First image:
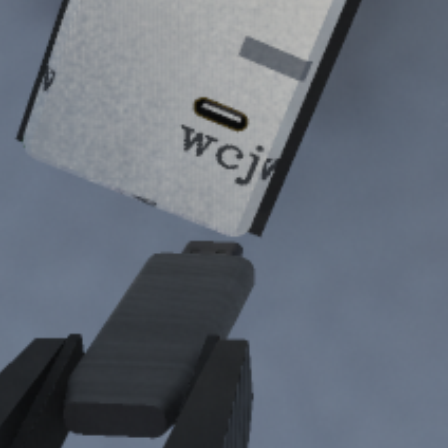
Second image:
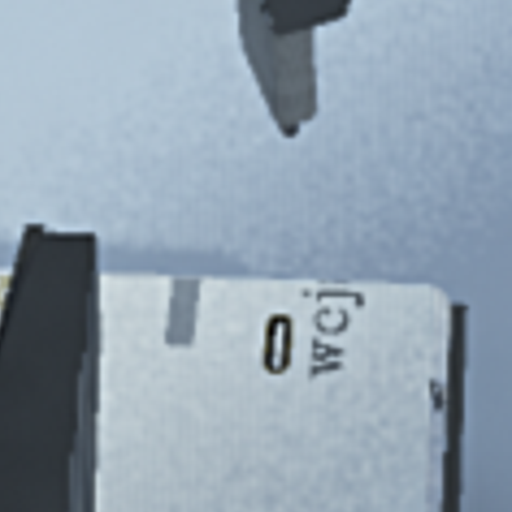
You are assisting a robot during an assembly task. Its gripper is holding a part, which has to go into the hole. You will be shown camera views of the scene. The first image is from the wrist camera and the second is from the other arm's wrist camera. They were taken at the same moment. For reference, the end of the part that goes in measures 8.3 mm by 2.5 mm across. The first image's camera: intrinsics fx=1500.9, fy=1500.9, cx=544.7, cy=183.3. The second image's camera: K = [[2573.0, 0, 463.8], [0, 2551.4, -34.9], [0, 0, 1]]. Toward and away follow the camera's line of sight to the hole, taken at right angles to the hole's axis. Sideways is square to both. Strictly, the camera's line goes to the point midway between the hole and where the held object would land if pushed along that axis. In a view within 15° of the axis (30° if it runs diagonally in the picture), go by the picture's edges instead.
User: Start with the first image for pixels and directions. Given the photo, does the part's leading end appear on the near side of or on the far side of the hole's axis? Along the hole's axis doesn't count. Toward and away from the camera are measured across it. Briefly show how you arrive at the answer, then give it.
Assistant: The first image: leading end at (215, 248), hole at (220, 114)
The second image: leading end at (281, 112), hole at (278, 343)
Let g be the gap along the axis, d the offset away from the first image's camera, and s the offset to the right in the first image
s ≈ 8.0 mm
In the first image it looks 17.4 mm out along the axis: 0.44 g + 0.9 d - 0.03 s = 17.4
In the second image it looks 27.8 mm out along the axis: 0.55 g - 0.16 d + 0.82 s = 27.8
Solving: g = 38.8 mm, d = 0.6 mm
So: far side

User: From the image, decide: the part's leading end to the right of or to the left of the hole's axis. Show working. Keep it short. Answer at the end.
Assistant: Leading end at (215, 248), hole at (220, 114)
Gap along the axis ≈ 38.9 mm
Pushed straight in, it lands at (263, 138)
Its miss has a component of 49.5 px right
Scale that way ≈ 6.16 px/mm
Offset = 49.5 / 6.16 = 8.0 mm
So: right

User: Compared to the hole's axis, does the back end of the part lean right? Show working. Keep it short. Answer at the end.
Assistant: Leading end at (215, 248)
30 mm back along its center line: (152, 355)
If it were straight, that would be at (164, 361)
The difference has a component of 13.7 px left
At about 8.16 px/mm, that's 13.7 / 8.16 = 1.7 mm
Its back end leans asin(1.7 / 30) = 3° that way, so its leading end points right
So: no

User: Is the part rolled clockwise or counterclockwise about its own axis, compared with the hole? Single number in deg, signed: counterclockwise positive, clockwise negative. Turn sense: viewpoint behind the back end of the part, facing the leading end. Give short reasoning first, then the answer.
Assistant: Across its leading end, its midline runs from (186, 247) to (243, 249)
Matched to the hole, that would run from (188, 237) to (241, 259)
So it's rolled about 24° counterclockwise
So: 24
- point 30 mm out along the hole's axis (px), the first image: (178, 193)
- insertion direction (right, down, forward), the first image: [0.01, -0.43, 0.90]
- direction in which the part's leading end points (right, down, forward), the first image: [0.06, -0.40, 0.91]
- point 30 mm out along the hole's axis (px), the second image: (269, 207)
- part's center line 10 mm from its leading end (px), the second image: (277, 63)
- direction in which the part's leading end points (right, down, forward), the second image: [-0.01, 0.62, 0.78]
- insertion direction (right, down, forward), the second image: [-0.02, 0.66, 0.75]
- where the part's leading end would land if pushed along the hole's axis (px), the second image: (291, 293)

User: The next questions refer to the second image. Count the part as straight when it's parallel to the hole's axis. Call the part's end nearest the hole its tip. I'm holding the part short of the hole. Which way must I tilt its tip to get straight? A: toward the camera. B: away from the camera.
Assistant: A

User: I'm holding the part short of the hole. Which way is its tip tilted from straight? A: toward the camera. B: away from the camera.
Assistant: B
